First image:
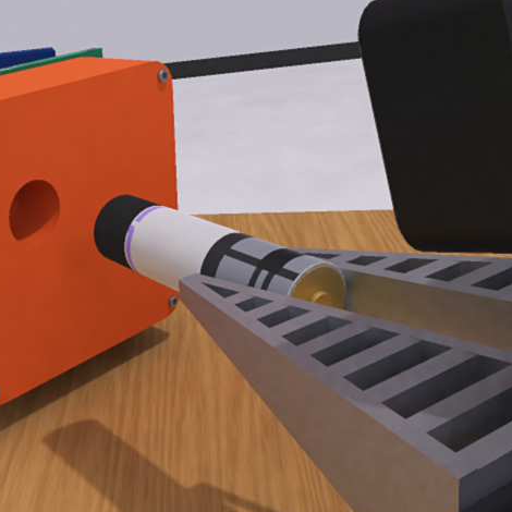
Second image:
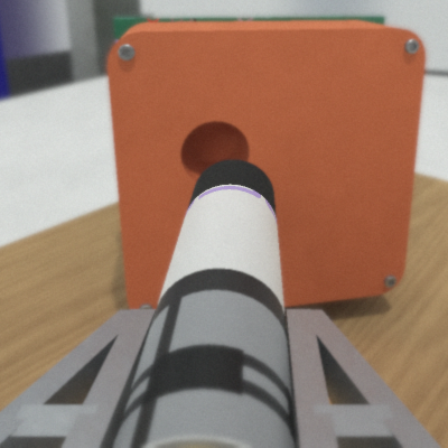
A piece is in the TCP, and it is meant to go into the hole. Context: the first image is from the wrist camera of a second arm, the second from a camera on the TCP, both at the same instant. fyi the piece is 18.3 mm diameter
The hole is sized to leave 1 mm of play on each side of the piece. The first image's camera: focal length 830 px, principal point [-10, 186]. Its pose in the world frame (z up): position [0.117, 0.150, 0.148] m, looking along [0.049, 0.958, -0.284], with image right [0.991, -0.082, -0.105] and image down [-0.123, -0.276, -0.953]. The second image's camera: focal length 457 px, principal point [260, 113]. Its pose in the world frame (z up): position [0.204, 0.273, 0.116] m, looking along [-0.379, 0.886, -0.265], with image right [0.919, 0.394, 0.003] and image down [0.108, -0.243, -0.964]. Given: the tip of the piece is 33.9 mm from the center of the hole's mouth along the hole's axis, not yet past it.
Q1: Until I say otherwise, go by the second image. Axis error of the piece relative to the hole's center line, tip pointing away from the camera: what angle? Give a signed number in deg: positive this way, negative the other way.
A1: +2
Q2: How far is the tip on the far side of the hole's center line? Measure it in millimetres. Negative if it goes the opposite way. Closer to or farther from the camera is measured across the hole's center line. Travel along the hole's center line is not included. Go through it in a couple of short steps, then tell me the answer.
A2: The second image: tip at [234, 196], hole at [215, 154]
The first image: tip at [120, 227], hole at [35, 212]
Let g be the gap along the axis, d the offset away from the second image's camera, and s the offset to the right in the second image
s ≈ 1.6 mm
In the second image it looks 10.3 mm out along the axis: 0.36 g + 0.93 d - 0.02 s = 10.3
In the first image it looks 23.2 mm out along the axis: 0.68 g + 0.48 d + 0.55 s = 23.2
Solving: g = 34.4 mm, d = -2.2 mm
=> -2.2
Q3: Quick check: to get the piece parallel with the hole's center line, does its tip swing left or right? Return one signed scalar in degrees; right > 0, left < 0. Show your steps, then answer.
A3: Tip at [234, 196]
50 mm back along its center line: [214, 379]
If it were straight, that would be at [286, 375]
The difference has a component of 71.0 px left
At about 8.39 px/mm, that's 71.0 / 8.39 = 8.5 mm
Its back end leans asin(8.5 / 50) = 10° that way, so its tip points right
=> -10
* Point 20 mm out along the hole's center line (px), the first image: [81, 226]
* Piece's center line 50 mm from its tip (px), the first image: [260, 283]
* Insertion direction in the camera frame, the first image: [-0.62, -0.16, 0.77]
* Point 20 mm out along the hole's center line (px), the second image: [222, 181]
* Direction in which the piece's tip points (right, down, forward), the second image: [-0.01, -0.26, 0.96]
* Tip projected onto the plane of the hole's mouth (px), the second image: [219, 146]
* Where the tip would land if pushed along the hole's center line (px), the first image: [37, 204]
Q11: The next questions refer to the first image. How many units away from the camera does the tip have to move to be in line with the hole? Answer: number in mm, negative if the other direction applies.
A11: 0.0
